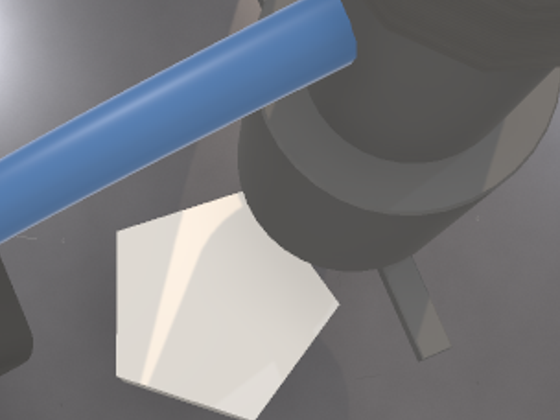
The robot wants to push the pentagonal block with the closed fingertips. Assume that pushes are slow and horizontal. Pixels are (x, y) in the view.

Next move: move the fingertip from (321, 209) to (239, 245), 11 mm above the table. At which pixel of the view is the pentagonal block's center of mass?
(215, 311)

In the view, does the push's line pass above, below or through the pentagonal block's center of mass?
Above it

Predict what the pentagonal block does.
It slides, and turns counterclockwise by about 5° (seen from above).
